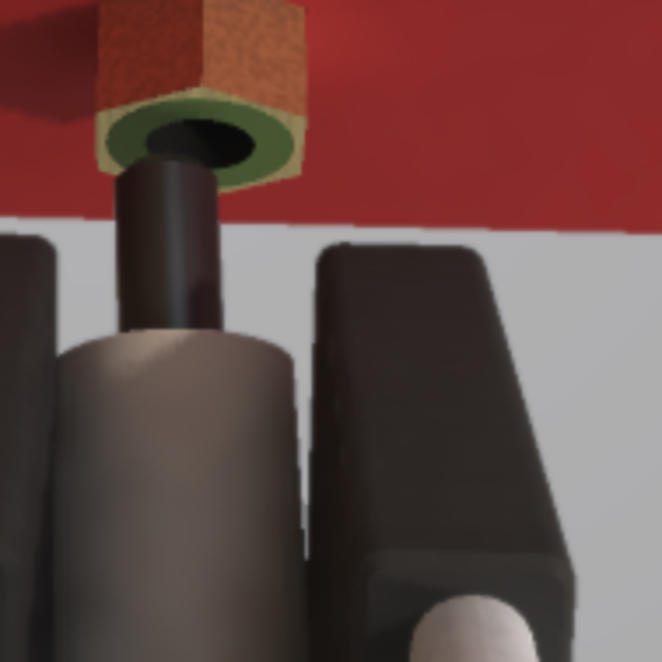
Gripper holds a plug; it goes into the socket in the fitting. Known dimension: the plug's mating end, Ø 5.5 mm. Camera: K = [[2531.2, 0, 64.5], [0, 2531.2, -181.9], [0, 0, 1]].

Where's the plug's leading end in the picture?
(165, 167)
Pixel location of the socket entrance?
(199, 144)
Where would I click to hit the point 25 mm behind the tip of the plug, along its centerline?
(181, 652)
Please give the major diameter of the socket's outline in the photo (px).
110 px
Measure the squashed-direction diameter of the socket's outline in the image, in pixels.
52 px
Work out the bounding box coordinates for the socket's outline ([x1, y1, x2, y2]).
[145, 118, 254, 170]
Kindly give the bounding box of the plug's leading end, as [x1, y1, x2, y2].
[129, 153, 201, 181]
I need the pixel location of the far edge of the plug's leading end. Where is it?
(165, 181)
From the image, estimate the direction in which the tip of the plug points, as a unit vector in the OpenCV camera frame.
[-0.01, -0.86, 0.51]
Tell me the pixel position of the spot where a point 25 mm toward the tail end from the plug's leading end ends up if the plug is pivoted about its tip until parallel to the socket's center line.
(155, 640)
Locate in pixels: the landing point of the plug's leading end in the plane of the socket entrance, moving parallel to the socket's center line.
(166, 112)
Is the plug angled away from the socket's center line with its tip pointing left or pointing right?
left
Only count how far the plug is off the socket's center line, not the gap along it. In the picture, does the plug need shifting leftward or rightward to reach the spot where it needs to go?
It needs shifting rightward.
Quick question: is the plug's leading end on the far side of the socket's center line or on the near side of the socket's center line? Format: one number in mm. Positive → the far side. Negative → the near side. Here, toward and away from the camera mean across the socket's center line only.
-4
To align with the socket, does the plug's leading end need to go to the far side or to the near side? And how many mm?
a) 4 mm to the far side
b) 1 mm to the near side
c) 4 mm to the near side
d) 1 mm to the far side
a
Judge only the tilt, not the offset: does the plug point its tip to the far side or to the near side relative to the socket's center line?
near side
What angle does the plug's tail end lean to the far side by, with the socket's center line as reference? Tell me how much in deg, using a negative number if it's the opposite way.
5
